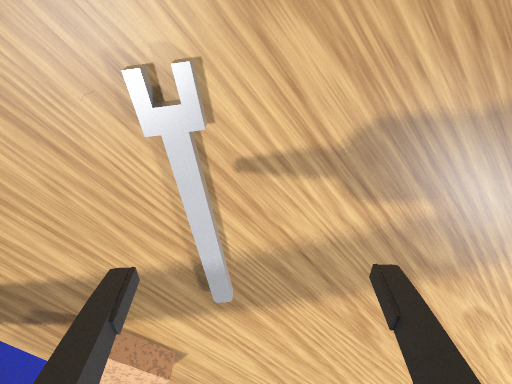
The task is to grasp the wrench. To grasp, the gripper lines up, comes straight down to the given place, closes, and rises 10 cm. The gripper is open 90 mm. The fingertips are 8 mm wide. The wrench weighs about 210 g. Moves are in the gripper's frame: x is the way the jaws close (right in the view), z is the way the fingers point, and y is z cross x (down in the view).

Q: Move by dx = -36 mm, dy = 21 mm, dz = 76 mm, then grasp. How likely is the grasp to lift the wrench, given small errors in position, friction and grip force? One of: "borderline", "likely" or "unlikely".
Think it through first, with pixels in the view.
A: Open fingertips: (124, 201) and (268, 199)
Their height above the table: 6 mm
Way in: clear.
The fingers overlap it by 3 mm from their tips.
Width at the pads: 15 mm
Once gripped, the pads press on it about 5° from head-on.
Weight: about 210 g
Center of mass: (196, 199), 0 mm horizontally from the middle of where it's gripped
The pads can hold that.
Answer: likely
